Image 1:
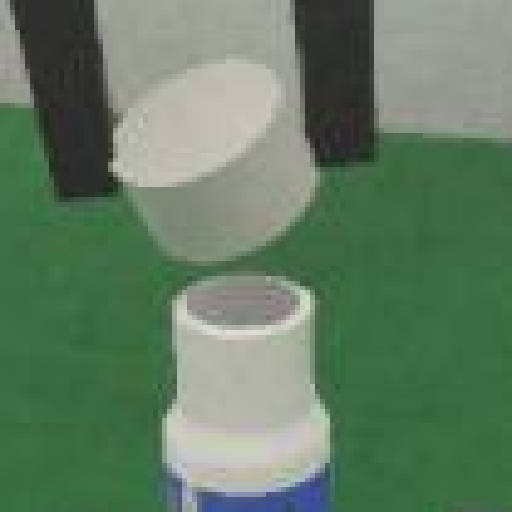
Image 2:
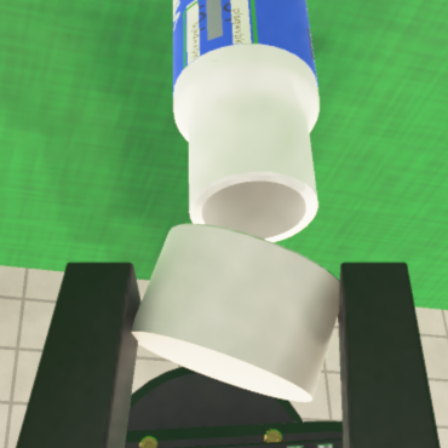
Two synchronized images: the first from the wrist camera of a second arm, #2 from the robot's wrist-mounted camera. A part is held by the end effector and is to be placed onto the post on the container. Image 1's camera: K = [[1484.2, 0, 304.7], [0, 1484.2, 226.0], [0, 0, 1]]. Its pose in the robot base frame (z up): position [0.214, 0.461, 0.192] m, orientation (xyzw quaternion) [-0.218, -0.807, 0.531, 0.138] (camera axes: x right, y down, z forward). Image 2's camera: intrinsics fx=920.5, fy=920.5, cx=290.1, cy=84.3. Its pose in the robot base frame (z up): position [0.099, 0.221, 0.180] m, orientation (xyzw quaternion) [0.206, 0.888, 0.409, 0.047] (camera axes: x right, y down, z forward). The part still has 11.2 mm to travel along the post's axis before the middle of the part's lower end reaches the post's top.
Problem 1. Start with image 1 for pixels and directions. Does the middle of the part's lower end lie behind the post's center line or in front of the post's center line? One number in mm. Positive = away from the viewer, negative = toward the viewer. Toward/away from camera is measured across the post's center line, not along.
6.1
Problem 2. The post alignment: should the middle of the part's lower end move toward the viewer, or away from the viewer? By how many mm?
Toward, 6.1 mm
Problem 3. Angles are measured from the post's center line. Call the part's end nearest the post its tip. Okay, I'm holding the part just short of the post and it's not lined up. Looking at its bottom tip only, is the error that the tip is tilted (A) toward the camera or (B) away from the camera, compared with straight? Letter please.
B
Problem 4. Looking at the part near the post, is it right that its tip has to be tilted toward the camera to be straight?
Yes
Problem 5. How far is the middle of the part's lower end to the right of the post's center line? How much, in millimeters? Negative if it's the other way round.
-0.5
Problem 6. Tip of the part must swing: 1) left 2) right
1
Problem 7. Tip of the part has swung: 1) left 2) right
2
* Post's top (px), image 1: (243, 302)
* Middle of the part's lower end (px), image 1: (236, 198)
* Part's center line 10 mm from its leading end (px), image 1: (203, 139)
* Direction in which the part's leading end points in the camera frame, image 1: [0.37, 0.69, 0.62]
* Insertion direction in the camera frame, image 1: [0.01, 0.92, 0.40]
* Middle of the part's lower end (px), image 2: (256, 261)
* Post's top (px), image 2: (254, 211)
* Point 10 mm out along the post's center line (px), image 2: (258, 278)
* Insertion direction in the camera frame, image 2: [-0.08, -0.75, 0.66]
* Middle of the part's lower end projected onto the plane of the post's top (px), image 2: (251, 185)
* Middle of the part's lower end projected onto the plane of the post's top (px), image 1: (239, 280)
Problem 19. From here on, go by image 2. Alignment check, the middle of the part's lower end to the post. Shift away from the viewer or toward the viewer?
Away
